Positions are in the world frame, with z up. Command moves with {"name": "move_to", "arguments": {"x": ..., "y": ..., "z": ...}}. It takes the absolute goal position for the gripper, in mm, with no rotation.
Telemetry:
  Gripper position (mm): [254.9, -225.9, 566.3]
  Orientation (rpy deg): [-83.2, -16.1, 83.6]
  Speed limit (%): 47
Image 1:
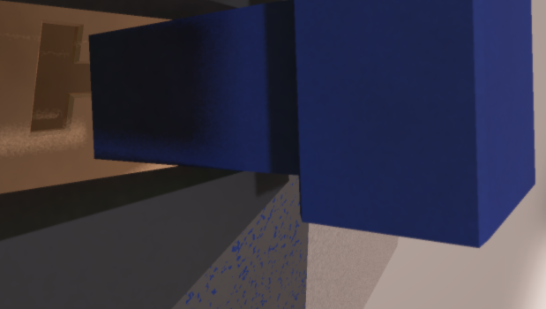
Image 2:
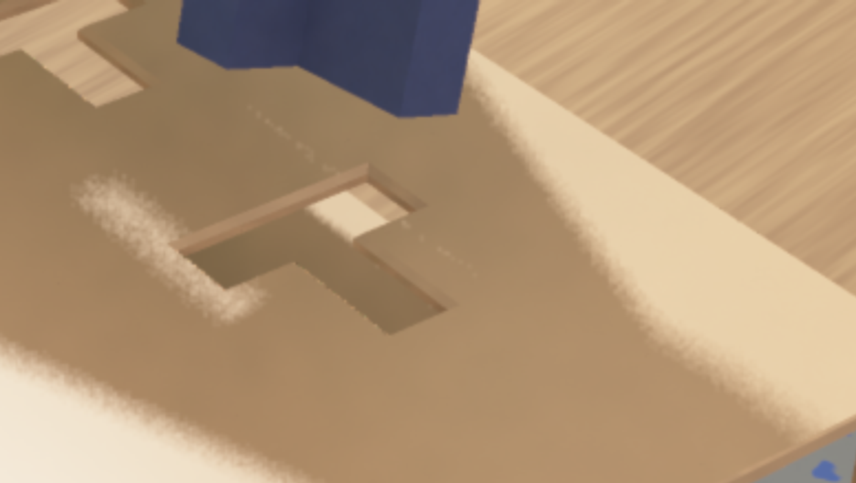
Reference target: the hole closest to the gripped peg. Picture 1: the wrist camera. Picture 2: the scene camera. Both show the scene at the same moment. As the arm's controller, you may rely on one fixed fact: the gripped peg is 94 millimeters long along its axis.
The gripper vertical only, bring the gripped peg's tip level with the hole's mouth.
{"name": "move_to", "arguments": {"x": 254.9, "y": -225.9, "z": 540.8}}

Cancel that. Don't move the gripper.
{"name": "move_to", "arguments": {"x": 254.9, "y": -225.9, "z": 566.3}}

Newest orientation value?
[-83.2, -16.1, 83.6]
